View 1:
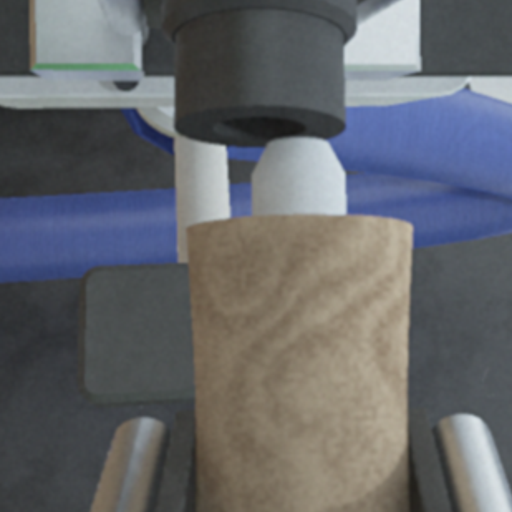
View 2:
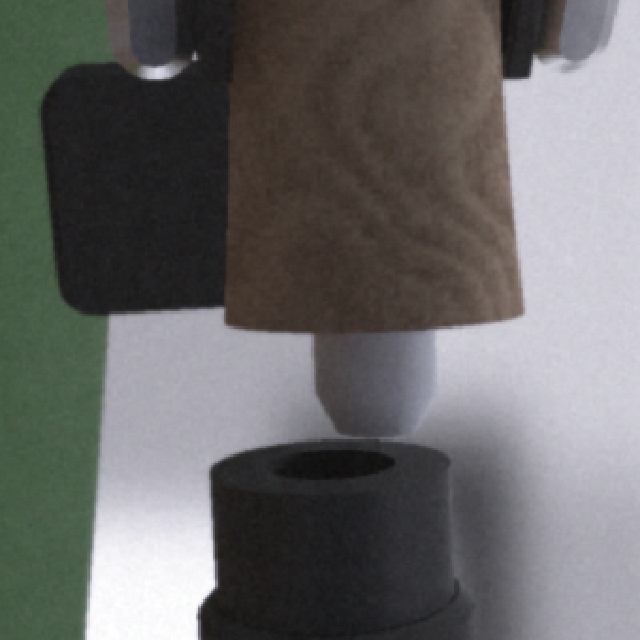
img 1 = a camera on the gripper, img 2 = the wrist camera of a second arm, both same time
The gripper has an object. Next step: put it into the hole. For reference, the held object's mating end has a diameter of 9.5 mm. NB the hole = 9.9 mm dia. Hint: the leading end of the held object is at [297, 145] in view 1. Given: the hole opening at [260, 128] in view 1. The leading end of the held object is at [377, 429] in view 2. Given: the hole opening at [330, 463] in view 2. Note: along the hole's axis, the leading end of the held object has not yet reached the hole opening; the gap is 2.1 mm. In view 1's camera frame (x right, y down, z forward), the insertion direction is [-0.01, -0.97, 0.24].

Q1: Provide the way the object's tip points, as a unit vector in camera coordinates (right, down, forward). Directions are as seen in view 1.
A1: [-0.01, -0.97, 0.23]

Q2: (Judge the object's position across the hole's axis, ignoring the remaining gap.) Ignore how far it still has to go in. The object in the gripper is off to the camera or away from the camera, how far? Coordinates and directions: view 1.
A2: To the camera, 1.4 mm.

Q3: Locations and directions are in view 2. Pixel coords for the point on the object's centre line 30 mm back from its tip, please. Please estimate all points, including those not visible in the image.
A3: [363, 29]

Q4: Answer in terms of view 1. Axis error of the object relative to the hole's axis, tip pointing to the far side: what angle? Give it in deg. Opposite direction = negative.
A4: 0

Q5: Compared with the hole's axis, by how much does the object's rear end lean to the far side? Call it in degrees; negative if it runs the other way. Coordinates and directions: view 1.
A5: 0

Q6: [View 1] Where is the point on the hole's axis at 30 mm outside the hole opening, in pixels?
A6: [260, 429]

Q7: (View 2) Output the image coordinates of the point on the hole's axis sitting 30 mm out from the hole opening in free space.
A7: [314, 57]

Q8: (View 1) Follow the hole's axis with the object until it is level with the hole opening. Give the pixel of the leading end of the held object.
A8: [297, 125]

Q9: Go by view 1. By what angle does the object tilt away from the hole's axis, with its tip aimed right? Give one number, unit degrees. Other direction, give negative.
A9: 0

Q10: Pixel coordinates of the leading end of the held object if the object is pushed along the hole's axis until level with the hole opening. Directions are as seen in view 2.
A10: [378, 456]

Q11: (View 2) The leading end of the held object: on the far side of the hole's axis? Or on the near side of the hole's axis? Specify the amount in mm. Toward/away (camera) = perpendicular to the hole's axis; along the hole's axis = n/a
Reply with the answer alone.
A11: far side, 2.0 mm

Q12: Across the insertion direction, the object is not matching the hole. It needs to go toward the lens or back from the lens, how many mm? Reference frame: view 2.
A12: Toward the lens, 2.0 mm.

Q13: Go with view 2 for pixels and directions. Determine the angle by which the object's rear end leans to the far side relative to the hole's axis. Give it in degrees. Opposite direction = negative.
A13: 0
